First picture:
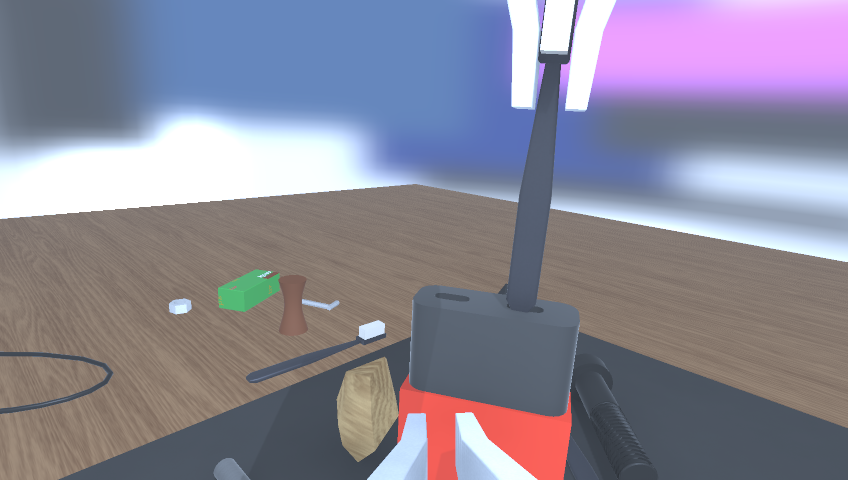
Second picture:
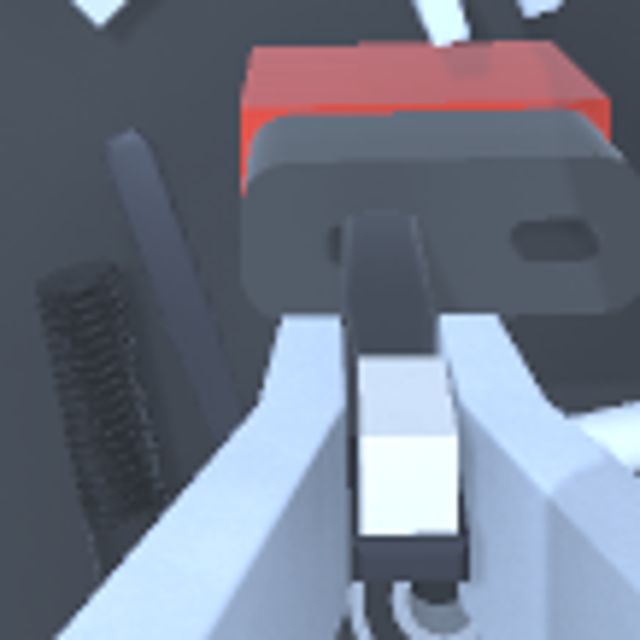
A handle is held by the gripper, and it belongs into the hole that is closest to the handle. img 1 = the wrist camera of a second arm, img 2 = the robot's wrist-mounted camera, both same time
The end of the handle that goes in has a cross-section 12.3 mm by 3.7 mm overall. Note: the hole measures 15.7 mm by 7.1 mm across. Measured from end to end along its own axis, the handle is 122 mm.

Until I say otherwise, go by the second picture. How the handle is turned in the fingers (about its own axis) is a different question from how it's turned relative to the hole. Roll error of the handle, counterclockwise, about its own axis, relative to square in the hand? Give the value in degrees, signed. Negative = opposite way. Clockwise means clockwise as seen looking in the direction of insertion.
0
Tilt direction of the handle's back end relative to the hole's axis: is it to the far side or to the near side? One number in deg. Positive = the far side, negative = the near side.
-1
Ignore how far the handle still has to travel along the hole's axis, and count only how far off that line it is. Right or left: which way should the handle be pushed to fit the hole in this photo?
It should be pushed to the left.
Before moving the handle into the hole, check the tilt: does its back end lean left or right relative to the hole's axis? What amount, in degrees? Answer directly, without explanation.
Left, 1°
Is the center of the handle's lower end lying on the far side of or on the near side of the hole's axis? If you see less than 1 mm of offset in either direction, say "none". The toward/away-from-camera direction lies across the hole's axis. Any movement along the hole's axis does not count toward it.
Near side
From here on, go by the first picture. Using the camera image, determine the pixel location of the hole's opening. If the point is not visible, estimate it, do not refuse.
(525, 307)
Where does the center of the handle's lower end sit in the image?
(519, 310)
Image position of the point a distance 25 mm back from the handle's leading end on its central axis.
(527, 252)
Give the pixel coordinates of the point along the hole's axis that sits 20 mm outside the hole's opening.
(530, 262)
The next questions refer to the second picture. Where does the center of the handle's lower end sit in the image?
(380, 220)
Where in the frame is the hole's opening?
(369, 244)
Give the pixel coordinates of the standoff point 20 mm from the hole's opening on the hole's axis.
(375, 282)
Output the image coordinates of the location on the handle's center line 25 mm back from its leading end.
(384, 262)
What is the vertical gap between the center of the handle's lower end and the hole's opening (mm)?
0.2 mm
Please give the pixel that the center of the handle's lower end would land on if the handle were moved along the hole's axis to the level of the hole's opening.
(380, 219)
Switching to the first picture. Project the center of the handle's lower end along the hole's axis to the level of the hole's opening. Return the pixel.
(519, 310)
